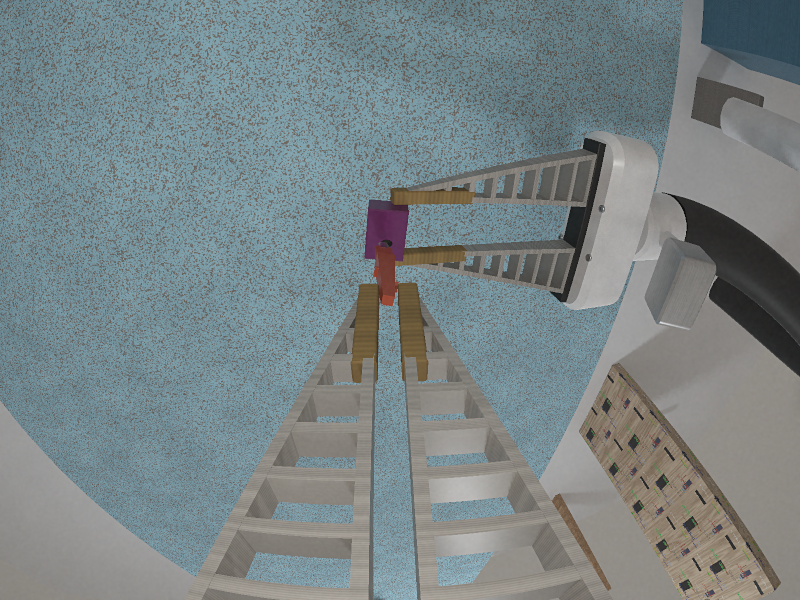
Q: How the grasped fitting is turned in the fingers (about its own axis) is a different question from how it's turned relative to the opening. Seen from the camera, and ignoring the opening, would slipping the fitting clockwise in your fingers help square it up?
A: No
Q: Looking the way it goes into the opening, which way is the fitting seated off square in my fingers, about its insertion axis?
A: Clockwise
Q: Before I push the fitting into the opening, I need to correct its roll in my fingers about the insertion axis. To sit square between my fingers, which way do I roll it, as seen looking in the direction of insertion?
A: Counterclockwise
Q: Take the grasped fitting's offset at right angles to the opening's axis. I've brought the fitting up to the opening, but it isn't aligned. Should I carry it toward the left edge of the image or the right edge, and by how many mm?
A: The right edge, 1.7 mm
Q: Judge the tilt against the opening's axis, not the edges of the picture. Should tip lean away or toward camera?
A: toward
